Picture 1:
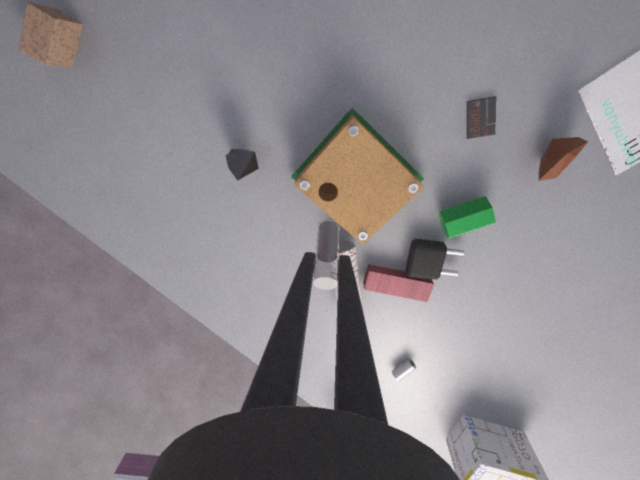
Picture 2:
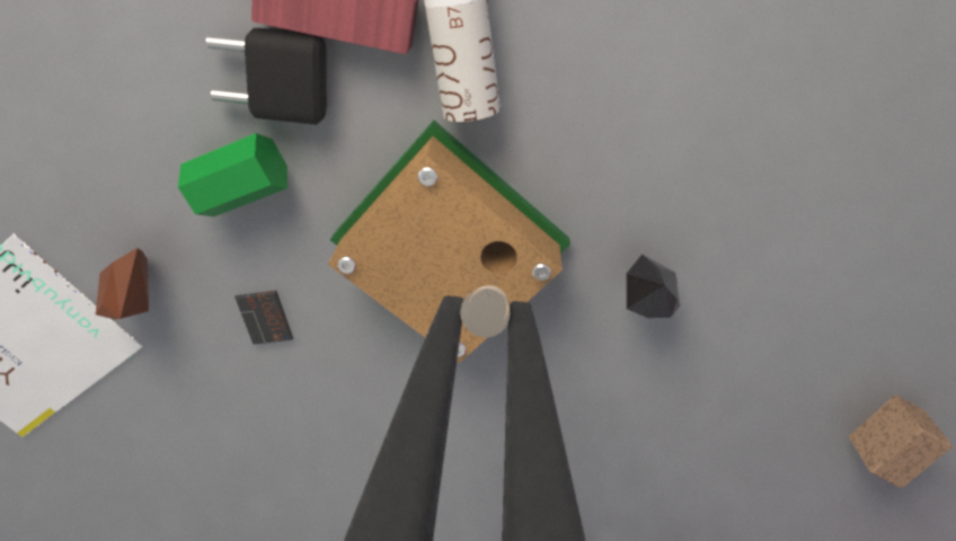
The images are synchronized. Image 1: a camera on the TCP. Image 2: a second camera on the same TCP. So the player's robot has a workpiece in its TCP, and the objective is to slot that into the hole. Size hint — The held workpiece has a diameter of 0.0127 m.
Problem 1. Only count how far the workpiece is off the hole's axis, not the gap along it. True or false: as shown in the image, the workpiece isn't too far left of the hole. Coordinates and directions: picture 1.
True
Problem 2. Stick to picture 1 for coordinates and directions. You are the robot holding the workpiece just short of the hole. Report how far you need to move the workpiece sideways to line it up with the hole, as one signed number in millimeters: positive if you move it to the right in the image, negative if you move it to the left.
-2 mm
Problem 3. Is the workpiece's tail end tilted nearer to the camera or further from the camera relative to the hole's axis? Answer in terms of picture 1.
further
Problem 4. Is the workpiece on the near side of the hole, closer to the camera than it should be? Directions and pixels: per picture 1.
No
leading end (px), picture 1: (328, 225)
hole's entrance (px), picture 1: (328, 192)
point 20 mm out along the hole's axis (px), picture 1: (327, 201)
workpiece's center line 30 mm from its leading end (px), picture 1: (326, 268)
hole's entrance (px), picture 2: (498, 257)
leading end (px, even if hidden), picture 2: (489, 305)
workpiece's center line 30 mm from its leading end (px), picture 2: (486, 310)
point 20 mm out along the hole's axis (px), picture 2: (497, 283)
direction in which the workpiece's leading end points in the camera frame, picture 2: [0.04, 0.00, 1.00]
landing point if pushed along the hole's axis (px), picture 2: (493, 242)
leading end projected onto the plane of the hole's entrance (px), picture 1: (330, 200)
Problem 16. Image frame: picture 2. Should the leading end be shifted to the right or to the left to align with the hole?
right
